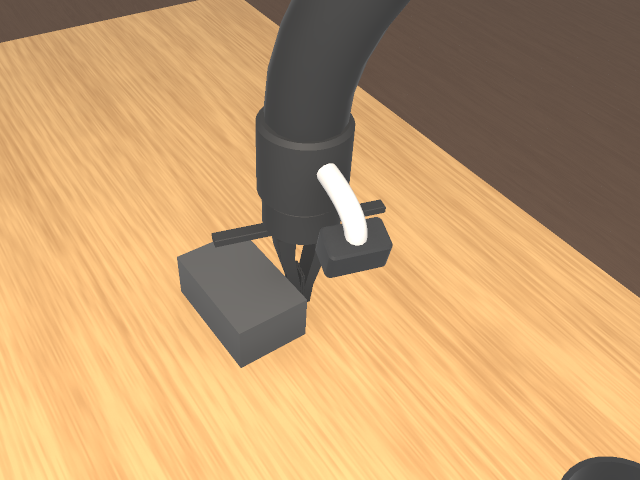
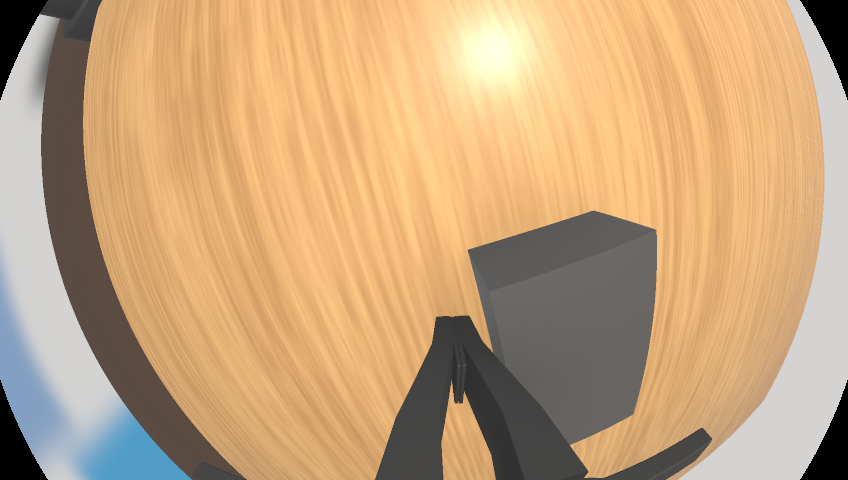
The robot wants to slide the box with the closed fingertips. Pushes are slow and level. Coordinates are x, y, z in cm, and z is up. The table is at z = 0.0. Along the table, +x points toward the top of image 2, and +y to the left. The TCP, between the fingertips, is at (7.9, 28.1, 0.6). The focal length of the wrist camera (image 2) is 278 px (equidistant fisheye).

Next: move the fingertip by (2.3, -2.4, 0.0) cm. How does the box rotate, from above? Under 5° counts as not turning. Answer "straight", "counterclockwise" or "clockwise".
clockwise

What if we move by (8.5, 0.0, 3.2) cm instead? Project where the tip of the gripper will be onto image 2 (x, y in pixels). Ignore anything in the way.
(473, 75)
